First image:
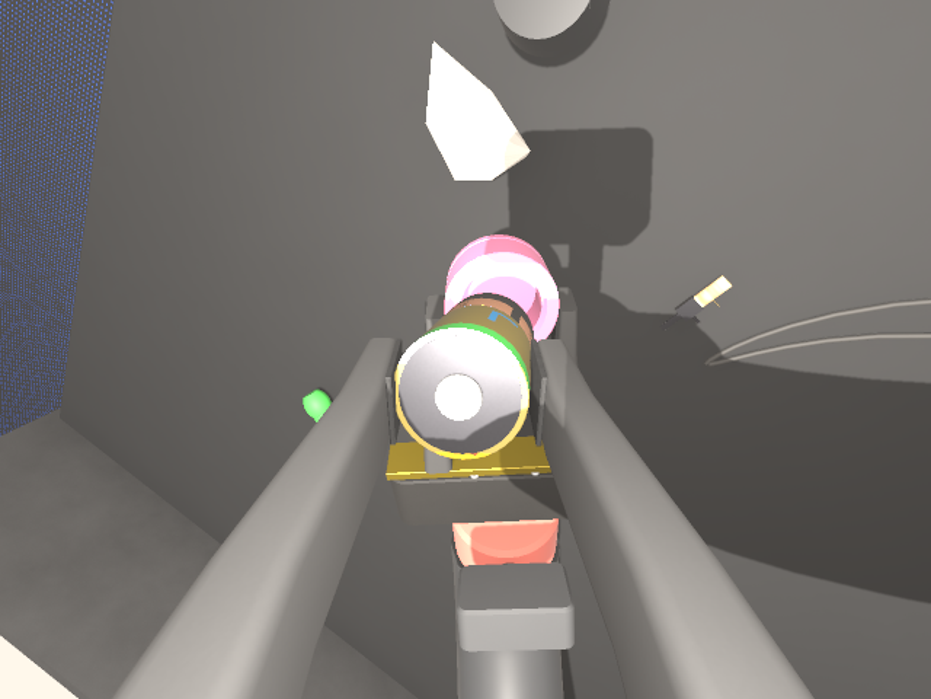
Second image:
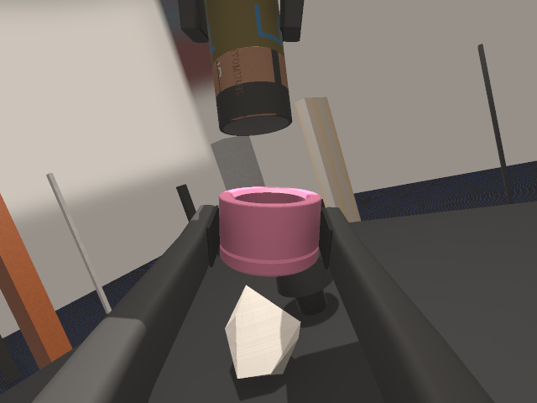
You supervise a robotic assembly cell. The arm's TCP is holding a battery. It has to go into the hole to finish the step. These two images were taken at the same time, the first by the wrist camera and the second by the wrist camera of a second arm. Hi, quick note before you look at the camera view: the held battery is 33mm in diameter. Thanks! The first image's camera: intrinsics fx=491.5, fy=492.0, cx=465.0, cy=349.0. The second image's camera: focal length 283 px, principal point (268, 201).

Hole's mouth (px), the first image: (501, 308)
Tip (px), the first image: (487, 338)
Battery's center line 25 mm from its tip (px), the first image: (478, 357)
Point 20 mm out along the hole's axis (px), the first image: (504, 328)
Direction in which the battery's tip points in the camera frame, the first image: [0.15, -0.25, 0.96]
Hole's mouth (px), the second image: (270, 194)
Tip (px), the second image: (256, 126)
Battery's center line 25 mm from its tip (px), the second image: (249, 72)
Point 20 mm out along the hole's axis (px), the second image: (270, 151)
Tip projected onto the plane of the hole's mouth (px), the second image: (255, 194)
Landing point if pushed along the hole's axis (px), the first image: (484, 306)
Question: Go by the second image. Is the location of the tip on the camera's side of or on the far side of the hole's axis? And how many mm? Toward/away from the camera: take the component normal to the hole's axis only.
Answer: 1.6 mm to the far side
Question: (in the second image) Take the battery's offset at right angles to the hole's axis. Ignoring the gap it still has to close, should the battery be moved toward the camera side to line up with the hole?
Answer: Yes
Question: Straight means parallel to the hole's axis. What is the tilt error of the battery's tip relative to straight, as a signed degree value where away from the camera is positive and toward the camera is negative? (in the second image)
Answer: -13°
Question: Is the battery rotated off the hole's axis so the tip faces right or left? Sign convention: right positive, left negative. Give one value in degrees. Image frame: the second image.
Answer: 7
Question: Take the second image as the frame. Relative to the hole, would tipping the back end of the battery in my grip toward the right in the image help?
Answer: Yes
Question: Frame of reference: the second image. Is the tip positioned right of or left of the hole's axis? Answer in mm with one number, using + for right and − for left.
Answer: -6.8
